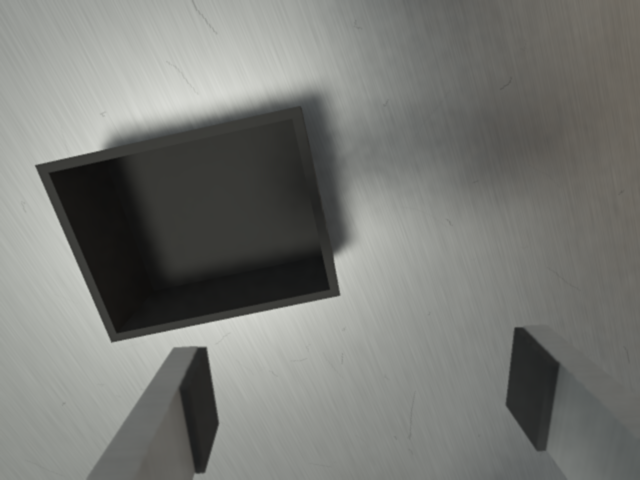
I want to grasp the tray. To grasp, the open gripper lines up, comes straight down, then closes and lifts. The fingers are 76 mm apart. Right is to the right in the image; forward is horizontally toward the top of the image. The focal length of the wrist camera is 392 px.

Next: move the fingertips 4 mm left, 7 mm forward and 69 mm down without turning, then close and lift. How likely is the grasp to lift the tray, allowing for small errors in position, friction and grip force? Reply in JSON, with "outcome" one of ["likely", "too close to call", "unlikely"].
{"outcome": "unlikely"}

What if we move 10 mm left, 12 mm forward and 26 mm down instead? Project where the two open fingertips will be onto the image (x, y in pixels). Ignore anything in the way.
(196, 299) and (441, 284)

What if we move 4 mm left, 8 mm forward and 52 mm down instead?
(233, 276) and (435, 264)

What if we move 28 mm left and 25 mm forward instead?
(85, 298) and (408, 279)

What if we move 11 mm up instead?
(202, 418) and (532, 397)

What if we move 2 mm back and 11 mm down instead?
(223, 365) and (488, 349)

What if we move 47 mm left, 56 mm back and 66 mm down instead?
(152, 396) and (319, 385)

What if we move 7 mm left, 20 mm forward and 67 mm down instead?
(230, 233) and (417, 222)

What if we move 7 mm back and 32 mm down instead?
(236, 341) and (460, 328)
